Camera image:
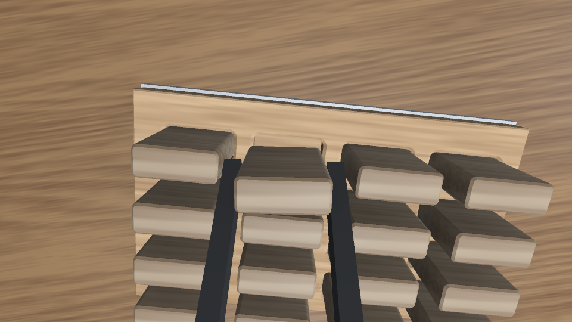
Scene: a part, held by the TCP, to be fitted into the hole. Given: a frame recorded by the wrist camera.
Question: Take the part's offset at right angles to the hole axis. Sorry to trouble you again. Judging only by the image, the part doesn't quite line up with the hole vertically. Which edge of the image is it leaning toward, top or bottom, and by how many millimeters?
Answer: Bottom, 2 mm
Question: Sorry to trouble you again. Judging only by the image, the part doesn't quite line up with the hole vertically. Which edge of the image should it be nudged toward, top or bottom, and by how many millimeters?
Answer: Top, 2 mm
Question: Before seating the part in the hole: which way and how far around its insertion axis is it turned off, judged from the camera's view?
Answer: counterclockwise 4°
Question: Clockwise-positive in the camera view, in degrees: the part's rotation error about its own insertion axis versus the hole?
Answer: -4°
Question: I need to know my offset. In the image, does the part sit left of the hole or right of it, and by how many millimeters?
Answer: Left of it, 1 mm
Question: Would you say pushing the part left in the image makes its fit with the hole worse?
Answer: Yes
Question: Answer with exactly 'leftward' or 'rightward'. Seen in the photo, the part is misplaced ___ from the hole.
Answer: leftward
